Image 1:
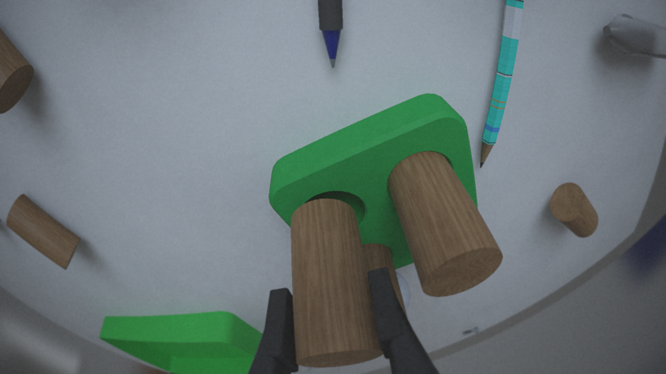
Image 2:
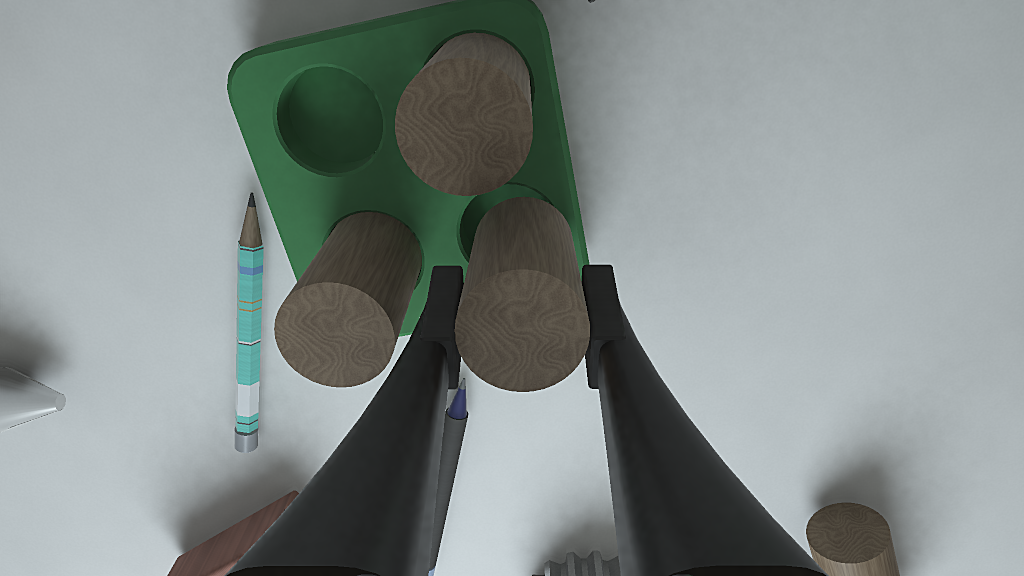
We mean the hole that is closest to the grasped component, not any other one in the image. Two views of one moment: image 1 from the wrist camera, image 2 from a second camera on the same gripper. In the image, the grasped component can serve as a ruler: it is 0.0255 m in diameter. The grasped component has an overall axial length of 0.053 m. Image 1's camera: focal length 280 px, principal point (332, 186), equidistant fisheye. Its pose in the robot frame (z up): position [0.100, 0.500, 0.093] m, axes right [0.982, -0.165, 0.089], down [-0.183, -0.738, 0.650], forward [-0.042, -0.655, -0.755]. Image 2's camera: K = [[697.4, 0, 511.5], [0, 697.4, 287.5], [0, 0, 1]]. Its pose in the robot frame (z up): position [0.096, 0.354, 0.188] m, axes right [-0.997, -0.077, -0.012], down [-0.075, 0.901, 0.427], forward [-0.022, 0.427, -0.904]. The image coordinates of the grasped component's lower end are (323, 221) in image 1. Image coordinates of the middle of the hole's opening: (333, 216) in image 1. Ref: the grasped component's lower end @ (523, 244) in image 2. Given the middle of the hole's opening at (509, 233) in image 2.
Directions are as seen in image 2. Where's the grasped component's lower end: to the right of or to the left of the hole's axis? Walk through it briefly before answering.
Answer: Leading end at (523, 244), hole at (509, 233)
Gap along the axis ≈ 3.1 mm
Pushed straight in, it lands at (523, 240)
Its miss has a component of 14.5 px to the right
Scale that way ≈ 3.82 px/mm
Offset = 14.5 / 3.82 = 3.8 mm
Answer: right
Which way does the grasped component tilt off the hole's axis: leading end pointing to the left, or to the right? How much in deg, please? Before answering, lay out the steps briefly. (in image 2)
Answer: Leading end at (523, 244)
50 mm back along its center line: (522, 326)
If it were straight, that would be at (524, 340)
The difference has a component of 2.1 px to the left
At about 5.18 px/mm, that's 2.1 / 5.18 = 0.4 mm
Its rear end leans asin(0.4 / 50) = 0° that way
Answer: 0°
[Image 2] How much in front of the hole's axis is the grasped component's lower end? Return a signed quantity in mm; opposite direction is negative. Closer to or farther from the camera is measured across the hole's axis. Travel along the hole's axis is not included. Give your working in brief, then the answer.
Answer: Image 2: leading end at (523, 244), hole at (509, 233)
Image 1: leading end at (323, 221), hole at (333, 216)
Let g be the gap along the axis, d the offset away from image 2's camera, and s the offset to the right in image 2
s ≈ 3.8 mm
In image 2 it looks 2.8 mm out along the axis: 0.36 g + 0.93 d - 0.03 s = 2.8
In image 1 it looks 1.3 mm out along the axis: 0.73 g - 0.67 d + 0.1 s = 1.3
Solving: g = 3.1 mm, d = 2.0 mm
Answer: -2.0
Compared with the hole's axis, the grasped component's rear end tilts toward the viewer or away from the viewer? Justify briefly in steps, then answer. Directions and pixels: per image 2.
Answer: If it were straight, the grasped component would be seen about 22° from end-on
It's seen about 18° from end-on
Its rear end leans 22 - 18 = 4° toward the viewer, so its leading end points away from the viewer
Answer: toward
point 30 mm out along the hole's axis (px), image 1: (341, 282)
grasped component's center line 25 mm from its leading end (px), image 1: (330, 278)
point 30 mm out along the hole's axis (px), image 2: (506, 281)
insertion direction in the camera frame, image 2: [0.01, -0.43, 0.90]
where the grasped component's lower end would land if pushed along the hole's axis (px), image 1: (323, 215)
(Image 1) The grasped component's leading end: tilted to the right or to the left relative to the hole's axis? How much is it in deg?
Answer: 1° left
